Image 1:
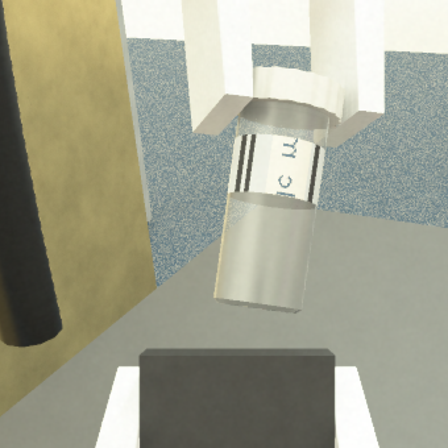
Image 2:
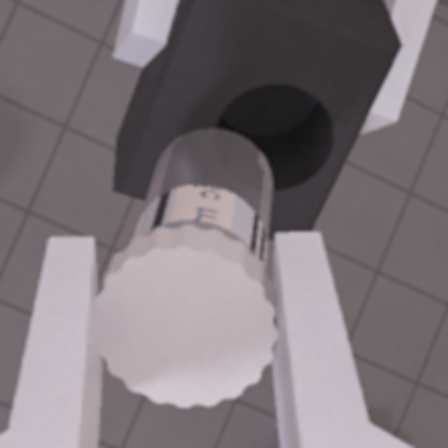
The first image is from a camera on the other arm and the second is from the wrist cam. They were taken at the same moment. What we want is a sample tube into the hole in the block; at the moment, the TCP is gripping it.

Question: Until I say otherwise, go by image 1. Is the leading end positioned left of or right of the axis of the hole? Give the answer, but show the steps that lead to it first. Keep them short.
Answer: Leading end at (257, 308), hole at (216, 348)
Gap along the axis ≈ 9.2 mm
Pushed straight in, it lands at (257, 348)
Its miss has a component of 40.4 px right
Scale that way ≈ 4.49 px/mm
Offset = 40.4 / 4.49 = 9.0 mm
=> right
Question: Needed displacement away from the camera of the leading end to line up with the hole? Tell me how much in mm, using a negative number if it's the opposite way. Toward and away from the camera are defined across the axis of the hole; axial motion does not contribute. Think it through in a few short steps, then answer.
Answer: Image 1: leading end at (257, 308), hole at (216, 348)
Image 2: leading end at (213, 181), hole at (274, 138)
Let g be the gap along the axis, d the offset away from image 1's camera, and s the offset to the right in image 1
s ≈ 9.0 mm
In image 1 it looks 9.2 mm out along the axis: 1.0 g = 9.2
In image 2 it looks 5.5 mm out along the axis: 0.46 g + 0.77 d - 0.45 s = 5.5
Solving: g = 9.2 mm, d = 6.9 mm
=> -6.9
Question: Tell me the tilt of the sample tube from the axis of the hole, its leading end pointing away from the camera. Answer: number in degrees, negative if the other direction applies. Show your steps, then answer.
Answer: Leading end at (257, 308)
30 mm back along its center line: (276, 173)
If it were straight, that would be at (257, 173)
The difference has a component of 1.5 px toward the camera
At about 1.01 px/mm, that's 1.5 / 1.01 = 1.5 mm
Its back end leans asin(1.5 / 30) = 3° that way, so its leading end points away from the camera
=> 3
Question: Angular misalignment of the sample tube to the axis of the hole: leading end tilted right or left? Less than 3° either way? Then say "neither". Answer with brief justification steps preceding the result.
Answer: Leading end at (257, 308)
30 mm back along its center line: (276, 173)
If it were straight, that would be at (257, 173)
The difference has a component of 18.6 px right
At about 4.48 px/mm, that's 18.6 / 4.48 = 4.2 mm
Its back end leans asin(4.2 / 30) = 8° that way, so its leading end points left
=> left
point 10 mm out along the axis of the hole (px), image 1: (216, 302)
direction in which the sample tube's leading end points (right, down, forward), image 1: [-0.14, 0.98, 0.10]
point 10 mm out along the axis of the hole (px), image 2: (278, 166)
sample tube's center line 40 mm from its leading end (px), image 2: (190, 296)
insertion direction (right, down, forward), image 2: [-0.01, -0.53, 0.85]
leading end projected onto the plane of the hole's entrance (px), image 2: (212, 156)
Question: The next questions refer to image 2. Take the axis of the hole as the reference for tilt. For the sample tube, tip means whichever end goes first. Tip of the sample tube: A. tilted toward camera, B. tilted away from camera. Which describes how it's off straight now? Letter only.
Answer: B
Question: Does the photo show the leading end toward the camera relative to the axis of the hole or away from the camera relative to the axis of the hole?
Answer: away
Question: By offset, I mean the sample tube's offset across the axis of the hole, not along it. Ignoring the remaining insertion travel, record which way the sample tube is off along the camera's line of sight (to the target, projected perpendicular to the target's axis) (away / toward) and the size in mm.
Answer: Away, 2.0 mm
